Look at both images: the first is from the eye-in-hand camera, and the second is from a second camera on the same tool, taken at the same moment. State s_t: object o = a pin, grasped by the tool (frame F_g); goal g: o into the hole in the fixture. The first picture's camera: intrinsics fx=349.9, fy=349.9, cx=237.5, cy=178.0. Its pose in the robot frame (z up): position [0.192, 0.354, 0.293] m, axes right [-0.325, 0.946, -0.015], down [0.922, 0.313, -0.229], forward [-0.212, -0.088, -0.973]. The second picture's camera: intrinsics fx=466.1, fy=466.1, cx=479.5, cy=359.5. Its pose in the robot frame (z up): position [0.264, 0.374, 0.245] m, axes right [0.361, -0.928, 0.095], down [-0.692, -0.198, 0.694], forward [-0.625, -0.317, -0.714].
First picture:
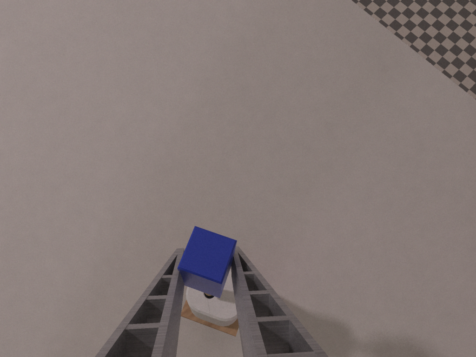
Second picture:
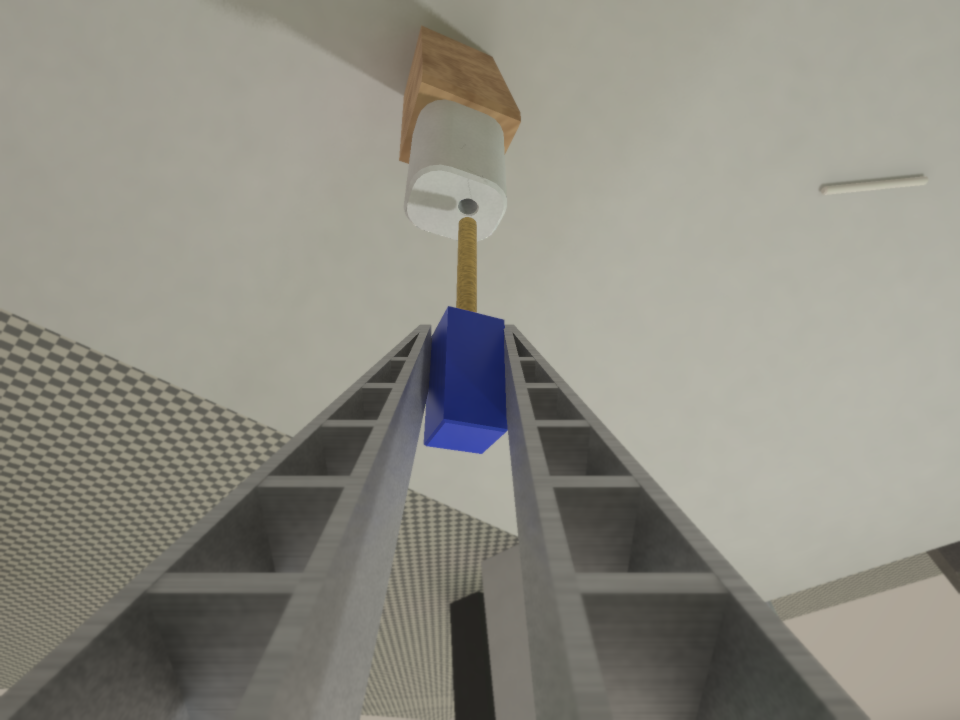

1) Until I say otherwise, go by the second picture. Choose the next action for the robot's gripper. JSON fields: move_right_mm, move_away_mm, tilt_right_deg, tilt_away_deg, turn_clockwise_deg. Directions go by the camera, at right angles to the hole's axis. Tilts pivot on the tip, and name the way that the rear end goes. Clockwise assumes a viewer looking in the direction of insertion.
{"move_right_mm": 0.0, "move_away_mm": 0.1, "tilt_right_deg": 0, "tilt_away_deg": 0, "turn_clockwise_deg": 0}
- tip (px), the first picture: (209, 290)
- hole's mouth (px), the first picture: (209, 292)
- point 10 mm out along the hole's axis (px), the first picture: (209, 288)
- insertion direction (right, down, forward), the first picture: [-0.07, 0.45, 0.89]
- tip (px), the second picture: (467, 224)
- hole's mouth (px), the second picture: (467, 207)
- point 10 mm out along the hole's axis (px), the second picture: (467, 232)
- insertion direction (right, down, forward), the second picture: [0.00, -0.84, 0.54]
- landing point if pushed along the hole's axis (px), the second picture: (467, 207)
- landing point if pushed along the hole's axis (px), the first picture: (209, 292)

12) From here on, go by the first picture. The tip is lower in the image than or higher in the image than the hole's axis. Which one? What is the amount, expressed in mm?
lower, 0.1 mm
